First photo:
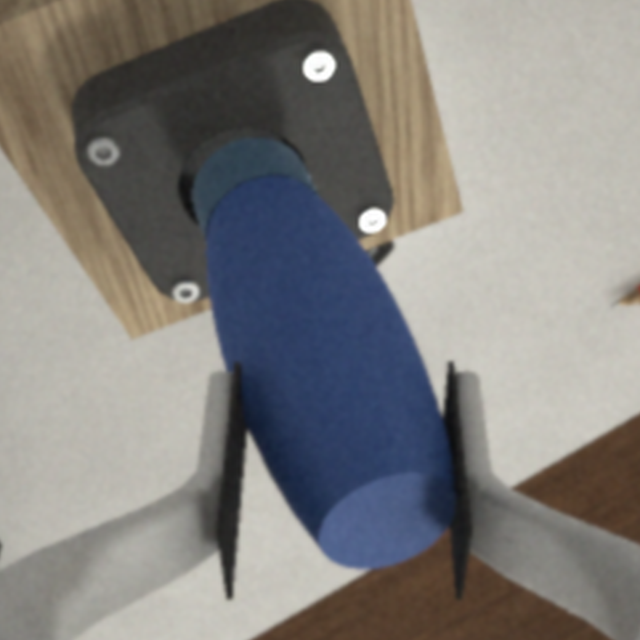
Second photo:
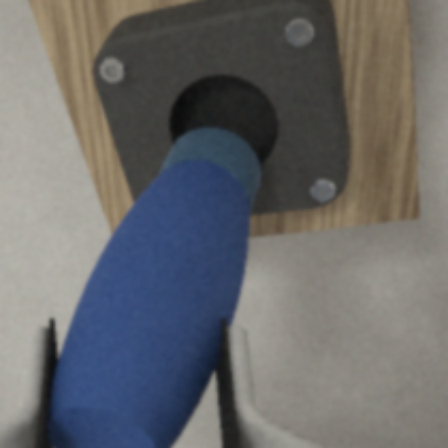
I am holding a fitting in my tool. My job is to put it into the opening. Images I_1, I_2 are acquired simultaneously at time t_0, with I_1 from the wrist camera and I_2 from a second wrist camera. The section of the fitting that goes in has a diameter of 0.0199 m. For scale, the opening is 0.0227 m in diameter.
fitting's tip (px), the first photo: [250, 188]
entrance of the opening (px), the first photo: [243, 185]
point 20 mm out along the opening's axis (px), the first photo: [262, 256]
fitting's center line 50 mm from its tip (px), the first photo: [331, 385]
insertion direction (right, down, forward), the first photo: [-0.22, -0.75, 0.63]
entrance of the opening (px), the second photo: [222, 128]
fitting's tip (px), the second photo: [214, 169]
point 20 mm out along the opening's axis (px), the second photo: [207, 177]
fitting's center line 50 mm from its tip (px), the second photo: [148, 332]
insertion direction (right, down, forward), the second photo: [0.22, -0.69, 0.69]
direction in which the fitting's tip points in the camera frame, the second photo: [0.28, -0.71, 0.64]
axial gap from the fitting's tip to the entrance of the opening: 8.0 mm
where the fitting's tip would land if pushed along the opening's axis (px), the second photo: [220, 150]
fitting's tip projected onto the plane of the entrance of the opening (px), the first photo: [242, 161]
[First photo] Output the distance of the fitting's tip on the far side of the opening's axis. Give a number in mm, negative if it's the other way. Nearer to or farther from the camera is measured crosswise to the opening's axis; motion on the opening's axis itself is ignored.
-4.9
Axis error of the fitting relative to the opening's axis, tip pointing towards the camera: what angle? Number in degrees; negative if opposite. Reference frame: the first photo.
-3
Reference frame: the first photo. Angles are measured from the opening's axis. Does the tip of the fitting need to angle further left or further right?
Further right
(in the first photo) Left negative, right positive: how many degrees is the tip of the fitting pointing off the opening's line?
-4°
